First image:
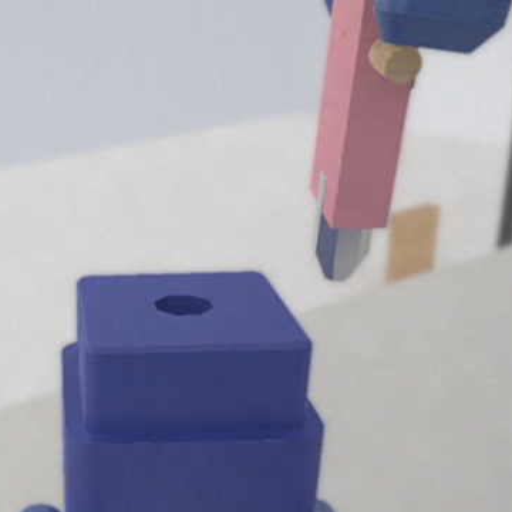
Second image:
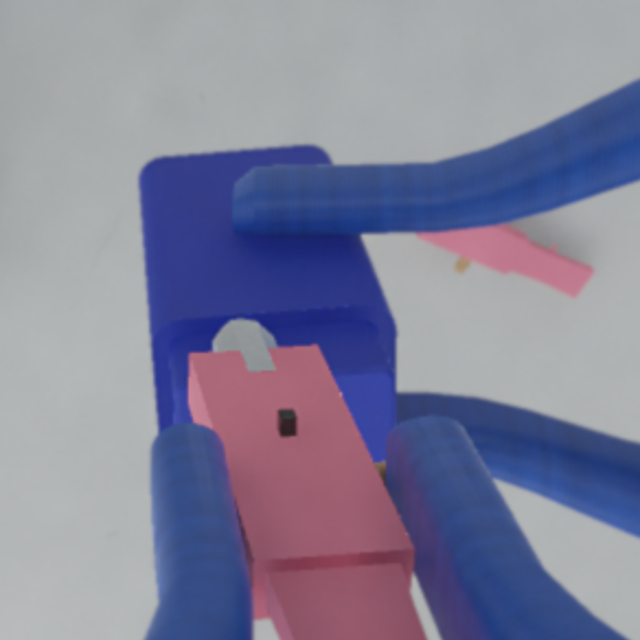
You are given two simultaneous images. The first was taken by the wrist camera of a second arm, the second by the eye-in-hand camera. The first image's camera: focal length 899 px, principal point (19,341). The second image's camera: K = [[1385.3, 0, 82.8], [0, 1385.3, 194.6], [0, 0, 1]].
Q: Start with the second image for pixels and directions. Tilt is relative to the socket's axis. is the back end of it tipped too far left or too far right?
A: right
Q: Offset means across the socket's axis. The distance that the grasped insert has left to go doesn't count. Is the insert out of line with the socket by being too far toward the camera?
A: Yes
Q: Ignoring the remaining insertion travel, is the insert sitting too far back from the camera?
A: No.
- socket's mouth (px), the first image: (183,304)
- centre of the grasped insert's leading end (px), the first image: (335,276)
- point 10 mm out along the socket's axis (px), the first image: (187,187)
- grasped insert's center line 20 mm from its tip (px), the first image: (371,37)
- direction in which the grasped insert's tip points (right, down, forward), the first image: [0.03, 0.88, 0.48]
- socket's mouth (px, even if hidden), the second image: (287,467)
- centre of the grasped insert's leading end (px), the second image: (236,331)
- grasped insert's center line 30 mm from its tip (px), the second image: (337,598)
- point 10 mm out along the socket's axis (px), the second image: (305,549)
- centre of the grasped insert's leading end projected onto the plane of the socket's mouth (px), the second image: (235,325)
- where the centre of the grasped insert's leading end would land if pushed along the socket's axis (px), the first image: (334,285)
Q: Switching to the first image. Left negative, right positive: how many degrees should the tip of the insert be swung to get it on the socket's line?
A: 1.6°
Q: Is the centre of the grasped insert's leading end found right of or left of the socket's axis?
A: right
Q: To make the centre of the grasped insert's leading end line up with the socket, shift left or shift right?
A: left
